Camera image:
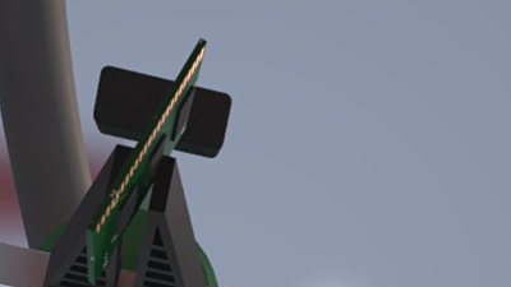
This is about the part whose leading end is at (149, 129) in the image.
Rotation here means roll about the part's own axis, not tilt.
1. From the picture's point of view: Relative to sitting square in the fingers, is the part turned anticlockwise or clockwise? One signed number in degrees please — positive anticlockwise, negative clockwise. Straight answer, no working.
-16.9
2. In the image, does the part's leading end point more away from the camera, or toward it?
toward
